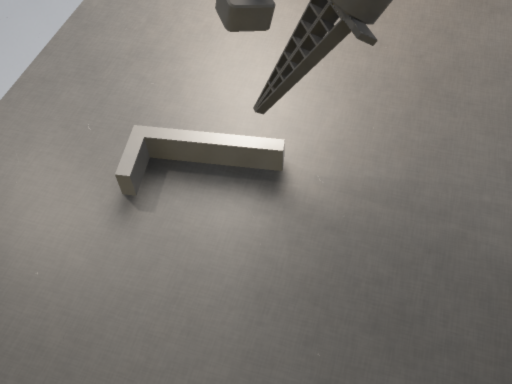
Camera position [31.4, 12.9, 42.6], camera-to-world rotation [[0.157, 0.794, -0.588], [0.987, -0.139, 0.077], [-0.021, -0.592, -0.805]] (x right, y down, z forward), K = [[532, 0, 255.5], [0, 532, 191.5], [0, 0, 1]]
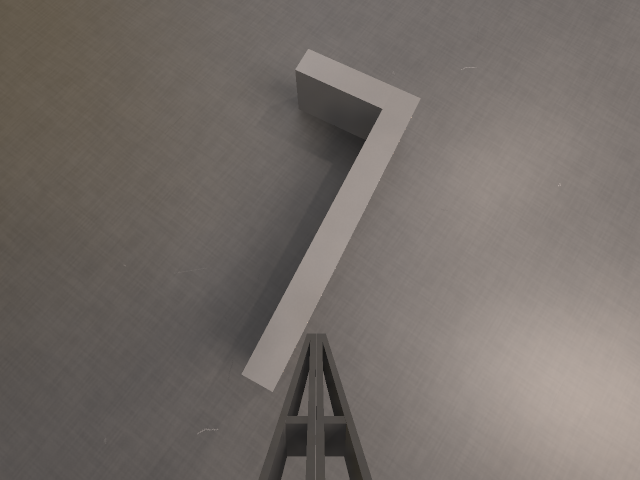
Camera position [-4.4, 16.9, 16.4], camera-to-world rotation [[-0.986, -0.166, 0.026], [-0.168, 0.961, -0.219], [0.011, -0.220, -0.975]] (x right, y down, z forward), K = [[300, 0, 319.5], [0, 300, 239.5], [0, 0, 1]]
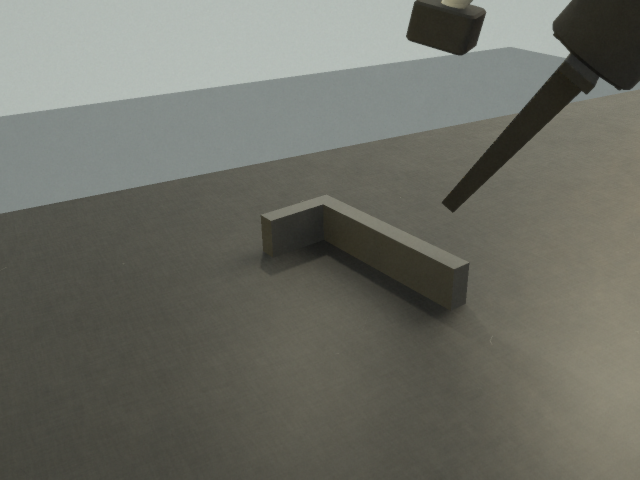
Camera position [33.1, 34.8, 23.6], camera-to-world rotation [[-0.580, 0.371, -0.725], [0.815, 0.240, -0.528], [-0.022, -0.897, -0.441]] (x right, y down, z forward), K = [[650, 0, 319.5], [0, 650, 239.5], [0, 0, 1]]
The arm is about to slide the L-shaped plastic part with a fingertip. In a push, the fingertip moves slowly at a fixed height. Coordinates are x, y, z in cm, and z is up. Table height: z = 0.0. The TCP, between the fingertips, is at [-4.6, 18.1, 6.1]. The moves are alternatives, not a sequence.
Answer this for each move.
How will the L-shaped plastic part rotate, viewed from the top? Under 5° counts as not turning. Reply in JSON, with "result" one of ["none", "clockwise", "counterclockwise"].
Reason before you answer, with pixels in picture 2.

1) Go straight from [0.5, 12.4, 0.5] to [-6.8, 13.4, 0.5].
Center of mass: [339, 195]
Path: [244, 210] to [371, 249]
Looking along the push, its line passes 2.0 cm right of the center of mass.
Pushing on the right turns it counterclockwise.
Answer: {"result": "counterclockwise"}

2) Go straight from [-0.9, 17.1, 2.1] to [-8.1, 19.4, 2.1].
Center of mass: [339, 195]
Path: [243, 298] to [390, 377]
Looking along the push, its line passes 6.8 cm right of the center of mass.
Pushing on the right turns it counterclockwise.
Answer: {"result": "counterclockwise"}

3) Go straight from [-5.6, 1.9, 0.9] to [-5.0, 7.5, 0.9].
Center of mass: [339, 195]
Path: [378, 63] to [355, 143]
Looking along the push, its line passes 0.1 cm left of the center of mass.
That leaves almost no lever to turn it.
Answer: {"result": "none"}

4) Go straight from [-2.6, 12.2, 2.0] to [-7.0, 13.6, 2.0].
Center of mass: [339, 195]
Path: [297, 207] to [380, 248]
Looking along the push, its line passes 1.7 cm right of the center of mass.
Pushing on the right turns it counterclockwise.
Answer: {"result": "counterclockwise"}

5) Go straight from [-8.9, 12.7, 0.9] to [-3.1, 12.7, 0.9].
Center of mass: [339, 195]
Path: [414, 241] to [306, 224]
Looking along the push, its line passes 1.6 cm left of the center of mass.
Pushing on the left turns it clockwise.
Answer: {"result": "clockwise"}

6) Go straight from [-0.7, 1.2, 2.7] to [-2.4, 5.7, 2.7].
Center of mass: [339, 195]
Path: [299, 13] to [315, 86]
Looking along the push, its line passes 0.1 cm right of the center of mass.
That leaves almost no lever to turn it.
Answer: {"result": "none"}
